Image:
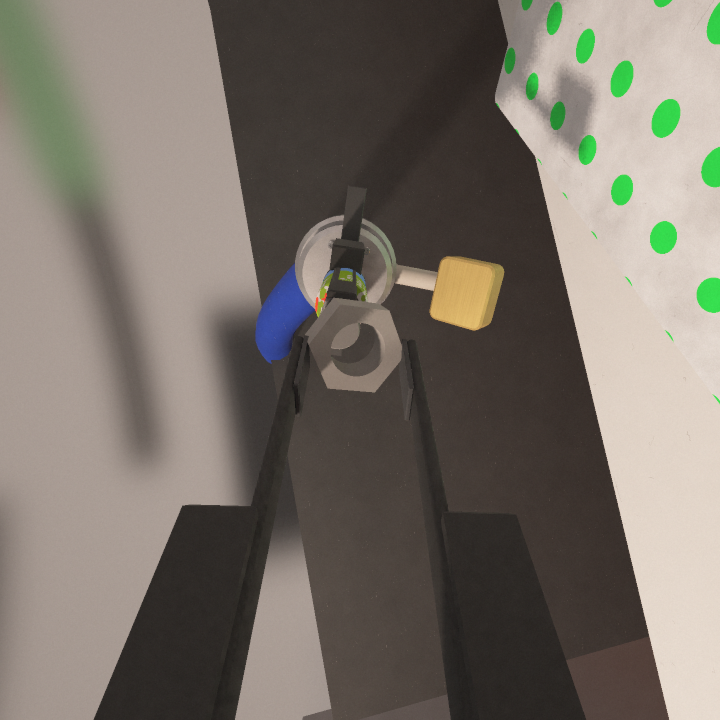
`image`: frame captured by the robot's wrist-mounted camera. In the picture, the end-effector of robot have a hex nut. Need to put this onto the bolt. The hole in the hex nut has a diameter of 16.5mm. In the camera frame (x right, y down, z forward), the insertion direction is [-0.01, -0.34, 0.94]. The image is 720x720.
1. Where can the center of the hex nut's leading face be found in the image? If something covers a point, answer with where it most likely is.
x=350, y=339
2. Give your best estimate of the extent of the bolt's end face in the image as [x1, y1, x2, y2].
[318, 309, 358, 348]
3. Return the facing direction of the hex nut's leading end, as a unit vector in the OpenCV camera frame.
[-0.20, -0.29, 0.94]
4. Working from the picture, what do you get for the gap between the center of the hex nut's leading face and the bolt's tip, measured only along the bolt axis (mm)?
13.4
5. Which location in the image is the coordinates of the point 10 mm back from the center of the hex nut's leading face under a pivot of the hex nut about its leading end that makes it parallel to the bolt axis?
x=349, y=348
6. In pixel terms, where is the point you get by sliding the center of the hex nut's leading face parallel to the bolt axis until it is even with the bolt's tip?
x=350, y=328
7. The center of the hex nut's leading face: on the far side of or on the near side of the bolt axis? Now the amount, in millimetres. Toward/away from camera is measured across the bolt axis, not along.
0.8 mm to the near side
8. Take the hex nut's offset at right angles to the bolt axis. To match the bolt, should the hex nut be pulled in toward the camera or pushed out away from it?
Pushed out
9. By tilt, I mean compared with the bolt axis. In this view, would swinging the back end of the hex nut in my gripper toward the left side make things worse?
No
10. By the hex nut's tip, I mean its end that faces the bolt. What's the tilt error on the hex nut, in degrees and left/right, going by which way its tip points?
11° left
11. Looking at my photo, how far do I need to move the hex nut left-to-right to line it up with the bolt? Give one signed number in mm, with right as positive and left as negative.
-4.2 mm
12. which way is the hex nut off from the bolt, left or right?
right
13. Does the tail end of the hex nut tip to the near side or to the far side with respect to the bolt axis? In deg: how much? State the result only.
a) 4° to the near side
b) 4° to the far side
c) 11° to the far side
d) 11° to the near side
a
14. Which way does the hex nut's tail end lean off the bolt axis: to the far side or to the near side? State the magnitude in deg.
4° to the near side
